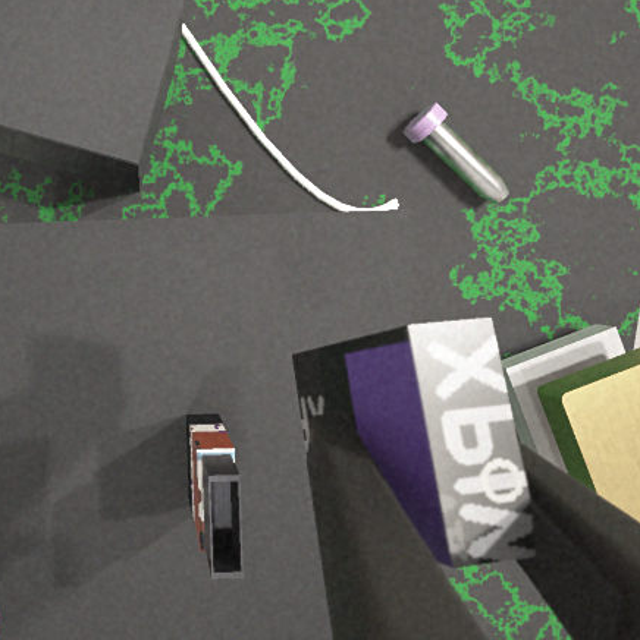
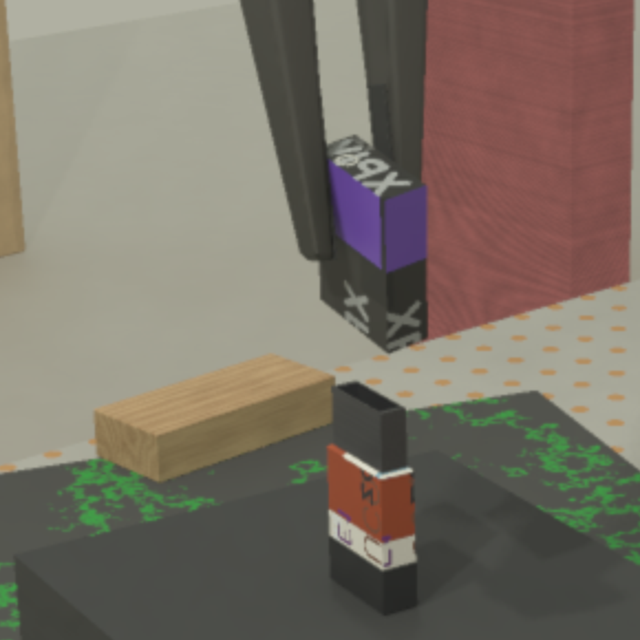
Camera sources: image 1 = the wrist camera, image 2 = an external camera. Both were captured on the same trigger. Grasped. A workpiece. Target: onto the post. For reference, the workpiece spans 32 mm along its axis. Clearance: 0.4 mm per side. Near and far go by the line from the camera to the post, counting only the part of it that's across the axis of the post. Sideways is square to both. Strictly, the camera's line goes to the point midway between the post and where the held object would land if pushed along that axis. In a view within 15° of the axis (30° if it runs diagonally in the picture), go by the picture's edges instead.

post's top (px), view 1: (225, 527)
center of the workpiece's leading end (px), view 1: (331, 428)
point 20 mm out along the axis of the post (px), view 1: (242, 581)
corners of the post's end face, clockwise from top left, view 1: (208, 475), (240, 474), (243, 578), (211, 579)
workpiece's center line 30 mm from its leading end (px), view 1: (457, 436)
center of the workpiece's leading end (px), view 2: (373, 320)
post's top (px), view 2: (368, 396)
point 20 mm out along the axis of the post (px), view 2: (365, 300)
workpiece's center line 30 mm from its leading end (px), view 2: (370, 178)
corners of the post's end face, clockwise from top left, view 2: (331, 385), (356, 380), (406, 407), (380, 413)
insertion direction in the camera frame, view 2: [0.01, 0.93, 0.37]
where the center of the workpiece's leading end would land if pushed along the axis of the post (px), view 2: (376, 447)
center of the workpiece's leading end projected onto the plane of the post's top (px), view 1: (291, 392)
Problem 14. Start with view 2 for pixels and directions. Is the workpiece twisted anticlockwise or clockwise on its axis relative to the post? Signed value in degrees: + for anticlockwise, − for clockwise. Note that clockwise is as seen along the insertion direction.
3
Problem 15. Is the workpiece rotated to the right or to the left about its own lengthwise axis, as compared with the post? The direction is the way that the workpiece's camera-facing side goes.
right
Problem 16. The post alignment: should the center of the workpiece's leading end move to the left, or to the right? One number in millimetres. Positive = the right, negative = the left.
-1.4
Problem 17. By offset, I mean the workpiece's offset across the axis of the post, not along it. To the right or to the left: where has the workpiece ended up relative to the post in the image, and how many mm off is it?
To the right, 1.4 mm
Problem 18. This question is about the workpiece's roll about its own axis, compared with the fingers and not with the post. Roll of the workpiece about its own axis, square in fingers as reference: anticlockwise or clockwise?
anticlockwise
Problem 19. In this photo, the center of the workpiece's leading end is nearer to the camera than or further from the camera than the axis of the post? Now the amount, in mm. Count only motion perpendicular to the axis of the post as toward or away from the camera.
nearer, 27.4 mm
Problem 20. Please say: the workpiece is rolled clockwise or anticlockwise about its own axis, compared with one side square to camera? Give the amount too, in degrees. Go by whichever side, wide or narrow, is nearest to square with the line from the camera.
anticlockwise, 33°
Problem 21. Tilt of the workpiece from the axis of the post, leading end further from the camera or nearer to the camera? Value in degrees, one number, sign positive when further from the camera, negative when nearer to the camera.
15
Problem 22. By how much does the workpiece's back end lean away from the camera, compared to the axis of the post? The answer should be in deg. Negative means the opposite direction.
-15
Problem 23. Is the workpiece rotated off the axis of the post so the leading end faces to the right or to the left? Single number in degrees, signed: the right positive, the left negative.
0
